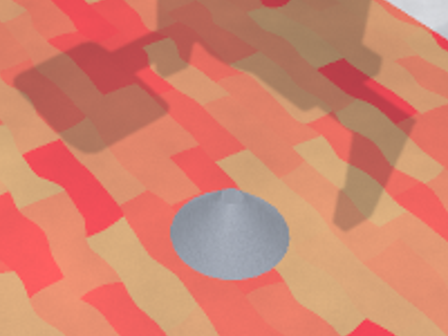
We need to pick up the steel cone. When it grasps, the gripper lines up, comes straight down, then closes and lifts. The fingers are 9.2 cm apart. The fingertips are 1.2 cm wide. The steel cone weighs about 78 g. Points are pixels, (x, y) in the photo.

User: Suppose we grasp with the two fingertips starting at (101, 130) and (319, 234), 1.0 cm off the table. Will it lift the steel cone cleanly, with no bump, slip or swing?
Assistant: No.
